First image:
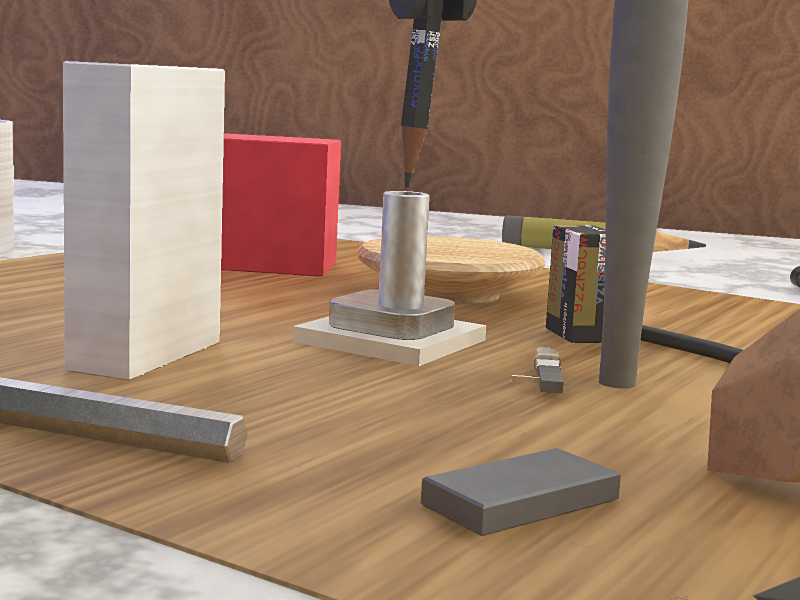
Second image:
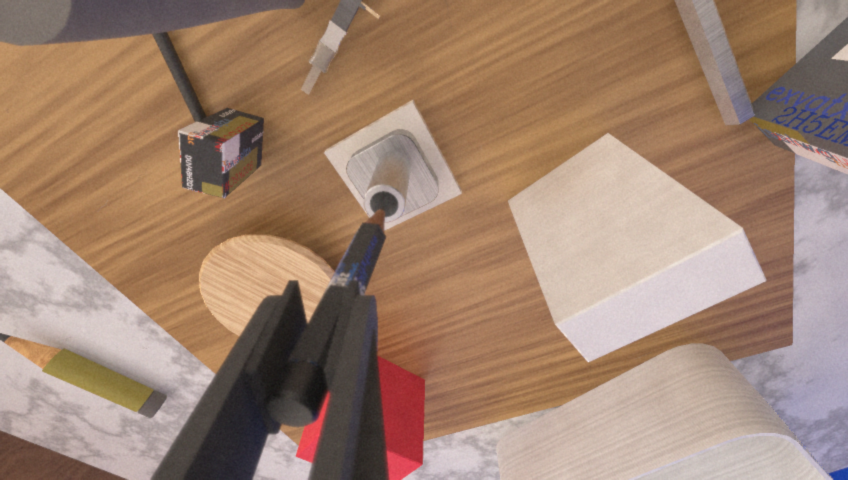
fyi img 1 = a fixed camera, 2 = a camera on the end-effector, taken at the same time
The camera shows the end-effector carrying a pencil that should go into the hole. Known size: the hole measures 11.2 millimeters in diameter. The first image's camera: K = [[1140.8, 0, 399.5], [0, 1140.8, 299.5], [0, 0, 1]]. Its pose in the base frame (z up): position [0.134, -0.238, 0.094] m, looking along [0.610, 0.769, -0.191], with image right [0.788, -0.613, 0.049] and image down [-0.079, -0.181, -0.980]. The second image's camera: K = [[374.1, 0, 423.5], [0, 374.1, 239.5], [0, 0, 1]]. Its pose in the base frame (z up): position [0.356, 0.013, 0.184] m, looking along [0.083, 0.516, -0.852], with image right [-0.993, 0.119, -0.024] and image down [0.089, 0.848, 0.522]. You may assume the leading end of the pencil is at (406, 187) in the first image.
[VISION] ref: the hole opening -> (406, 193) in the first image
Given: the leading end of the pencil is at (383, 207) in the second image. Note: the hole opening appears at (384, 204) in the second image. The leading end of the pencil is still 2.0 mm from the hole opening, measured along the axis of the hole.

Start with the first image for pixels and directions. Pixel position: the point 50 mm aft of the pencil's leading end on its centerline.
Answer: (424, 42)
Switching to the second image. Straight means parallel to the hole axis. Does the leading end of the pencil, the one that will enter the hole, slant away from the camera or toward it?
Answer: toward
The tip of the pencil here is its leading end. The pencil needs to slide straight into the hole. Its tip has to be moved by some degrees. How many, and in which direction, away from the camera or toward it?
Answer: 1.6 degrees, away from the camera.
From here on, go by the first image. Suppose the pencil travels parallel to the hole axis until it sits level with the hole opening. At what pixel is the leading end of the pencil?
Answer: (406, 193)
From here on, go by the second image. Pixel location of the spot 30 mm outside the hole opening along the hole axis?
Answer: (373, 246)
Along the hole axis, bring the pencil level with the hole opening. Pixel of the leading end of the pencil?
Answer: (384, 204)
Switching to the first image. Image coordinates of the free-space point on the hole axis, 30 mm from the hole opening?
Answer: (410, 106)
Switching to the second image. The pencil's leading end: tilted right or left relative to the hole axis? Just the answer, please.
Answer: right
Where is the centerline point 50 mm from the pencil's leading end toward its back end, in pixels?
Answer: (345, 290)
